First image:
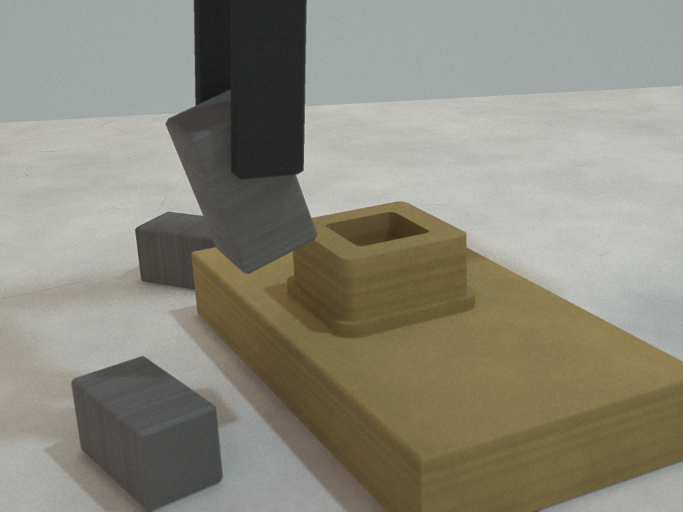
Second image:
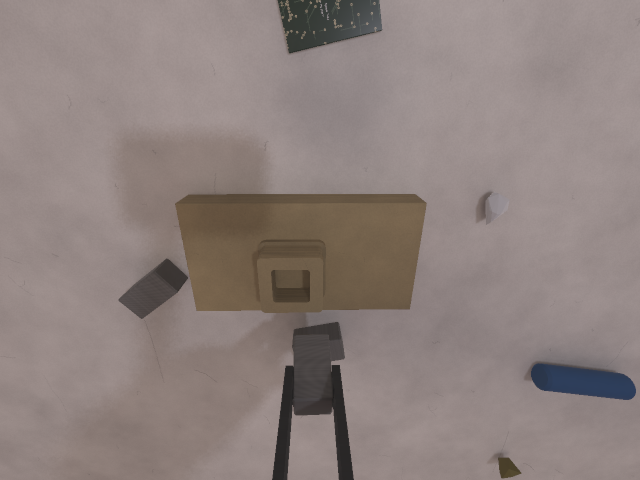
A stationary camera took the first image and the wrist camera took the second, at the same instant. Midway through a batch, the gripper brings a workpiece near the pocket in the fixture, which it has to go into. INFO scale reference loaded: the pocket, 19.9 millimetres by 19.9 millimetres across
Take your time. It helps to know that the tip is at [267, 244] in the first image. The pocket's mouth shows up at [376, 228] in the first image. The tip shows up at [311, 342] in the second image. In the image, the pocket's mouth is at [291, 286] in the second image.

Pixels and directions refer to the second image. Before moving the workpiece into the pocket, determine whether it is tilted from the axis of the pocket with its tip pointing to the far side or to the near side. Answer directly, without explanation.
near side
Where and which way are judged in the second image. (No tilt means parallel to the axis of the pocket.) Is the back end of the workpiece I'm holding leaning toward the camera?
No.
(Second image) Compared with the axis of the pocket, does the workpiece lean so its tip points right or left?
left
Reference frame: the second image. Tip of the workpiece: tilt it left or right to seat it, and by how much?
Right by 2°
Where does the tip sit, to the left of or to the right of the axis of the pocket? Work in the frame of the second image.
right
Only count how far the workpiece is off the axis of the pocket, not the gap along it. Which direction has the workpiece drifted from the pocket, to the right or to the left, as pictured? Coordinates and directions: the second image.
It has drifted to the right.
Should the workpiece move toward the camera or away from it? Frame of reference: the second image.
toward
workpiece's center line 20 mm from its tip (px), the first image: [237, 167]
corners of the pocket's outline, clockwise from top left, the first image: [323, 224], [392, 211], [431, 232], [358, 247]
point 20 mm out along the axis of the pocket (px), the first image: [373, 149]
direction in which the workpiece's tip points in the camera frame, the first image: [0.29, 0.84, 0.47]
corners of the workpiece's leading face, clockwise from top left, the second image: [295, 334], [327, 333], [326, 349], [296, 350]
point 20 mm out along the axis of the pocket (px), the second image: [288, 310]
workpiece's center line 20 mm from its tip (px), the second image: [312, 378]
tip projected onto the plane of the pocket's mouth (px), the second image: [311, 335]
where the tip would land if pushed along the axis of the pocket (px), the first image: [268, 266]
